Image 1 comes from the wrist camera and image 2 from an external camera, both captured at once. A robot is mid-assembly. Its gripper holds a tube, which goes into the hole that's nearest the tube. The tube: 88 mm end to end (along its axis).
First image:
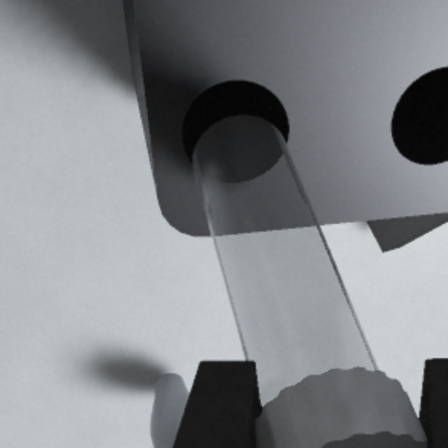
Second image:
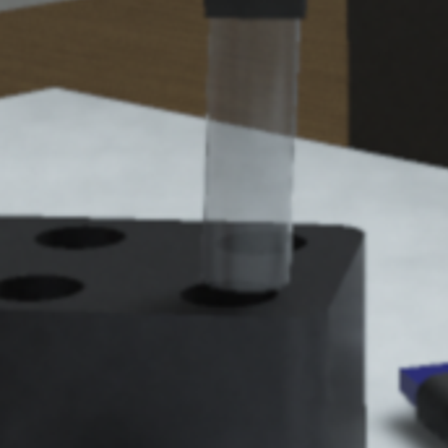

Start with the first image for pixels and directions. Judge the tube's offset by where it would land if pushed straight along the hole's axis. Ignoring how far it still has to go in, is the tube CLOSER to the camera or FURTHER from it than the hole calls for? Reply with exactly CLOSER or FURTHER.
FURTHER
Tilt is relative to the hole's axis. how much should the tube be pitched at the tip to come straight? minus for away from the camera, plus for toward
-3°
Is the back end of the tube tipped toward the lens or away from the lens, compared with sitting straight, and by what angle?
Away from the lens, 3°
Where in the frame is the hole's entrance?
(236, 133)
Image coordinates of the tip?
(239, 157)
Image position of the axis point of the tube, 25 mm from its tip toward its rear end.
(264, 228)
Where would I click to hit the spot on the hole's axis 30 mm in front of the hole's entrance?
(264, 211)
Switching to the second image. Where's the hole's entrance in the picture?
(228, 293)
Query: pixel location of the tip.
(245, 282)
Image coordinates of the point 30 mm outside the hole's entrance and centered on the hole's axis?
(226, 170)
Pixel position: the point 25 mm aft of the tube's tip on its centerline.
(248, 179)
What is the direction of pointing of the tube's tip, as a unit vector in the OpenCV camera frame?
[-0.06, 0.97, 0.25]
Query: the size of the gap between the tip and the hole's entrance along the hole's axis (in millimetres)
2.9
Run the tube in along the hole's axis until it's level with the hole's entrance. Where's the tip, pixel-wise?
(245, 294)
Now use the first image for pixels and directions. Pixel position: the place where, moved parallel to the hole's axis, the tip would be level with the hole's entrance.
(237, 150)
